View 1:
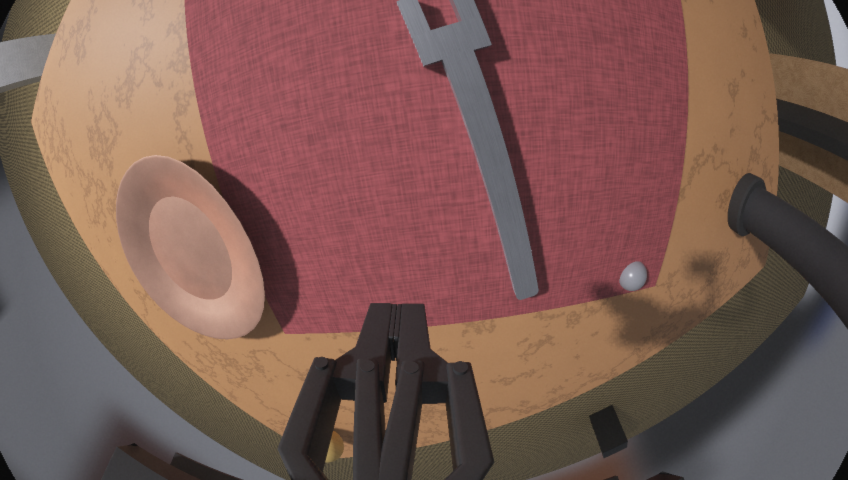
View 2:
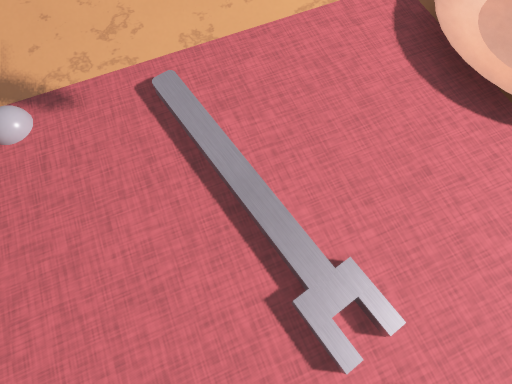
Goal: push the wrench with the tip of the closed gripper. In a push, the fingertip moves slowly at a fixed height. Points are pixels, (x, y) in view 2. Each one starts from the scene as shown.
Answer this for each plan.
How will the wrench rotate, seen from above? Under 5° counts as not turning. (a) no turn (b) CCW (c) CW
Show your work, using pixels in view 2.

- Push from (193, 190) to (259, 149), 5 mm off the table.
Center of mass: (259, 202)
Looking along the push, its line passes 40 mm left of the center of mass.
Pushing on the left turns it clockwise.
Answer: c

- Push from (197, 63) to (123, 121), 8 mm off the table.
Center of mass: (259, 202)
Looking along the push, its line passes 141 mm right of the center of mass.
Pushing on the right turns it counterclockwise.
Answer: b

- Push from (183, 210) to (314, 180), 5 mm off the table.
Center of mass: (259, 202)
Looking along the push, its line passes 9 mm left of the center of mass.
Pushing on the left turns it clockwise.
Answer: c

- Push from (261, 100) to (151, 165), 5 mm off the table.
Center of mass: (259, 202)
Looking along the push, its line passes 81 mm right of the center of mass.
Pushing on the right turns it counterclockwise.
Answer: b

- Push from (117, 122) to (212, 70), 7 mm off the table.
Center of mass: (259, 202)
Looking along the push, its line passes 136 mm left of the center of mass.
Pushing on the left turns it clockwise.
Answer: c
